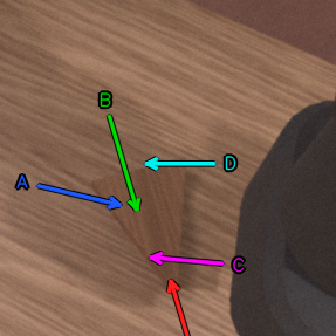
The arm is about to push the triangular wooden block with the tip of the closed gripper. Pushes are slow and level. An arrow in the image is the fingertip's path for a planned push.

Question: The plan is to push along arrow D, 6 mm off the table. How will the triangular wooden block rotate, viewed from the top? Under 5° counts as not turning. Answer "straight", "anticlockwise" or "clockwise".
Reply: anticlockwise
